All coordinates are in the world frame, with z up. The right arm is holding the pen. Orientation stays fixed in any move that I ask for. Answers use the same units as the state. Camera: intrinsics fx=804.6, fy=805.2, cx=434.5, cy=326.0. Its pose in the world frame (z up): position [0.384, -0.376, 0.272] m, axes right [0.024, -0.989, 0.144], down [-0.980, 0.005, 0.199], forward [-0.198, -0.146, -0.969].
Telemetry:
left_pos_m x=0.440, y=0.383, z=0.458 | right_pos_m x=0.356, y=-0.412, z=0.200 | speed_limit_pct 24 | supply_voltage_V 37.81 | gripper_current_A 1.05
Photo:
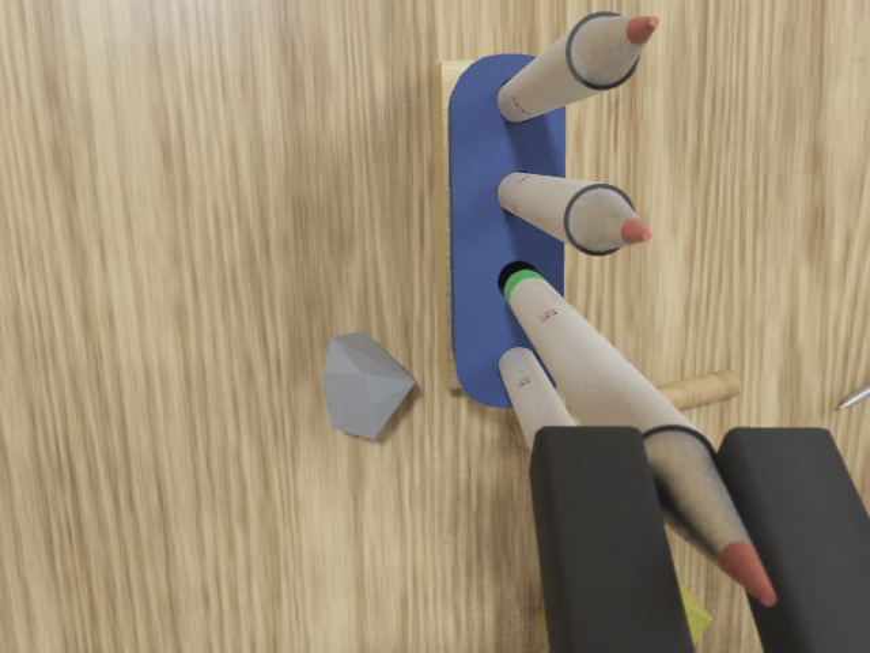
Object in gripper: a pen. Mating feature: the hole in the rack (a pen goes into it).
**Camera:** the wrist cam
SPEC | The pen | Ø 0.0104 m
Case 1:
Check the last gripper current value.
1.05 A

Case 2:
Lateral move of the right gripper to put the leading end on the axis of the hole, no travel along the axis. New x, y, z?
x=0.356, y=-0.412, z=0.200
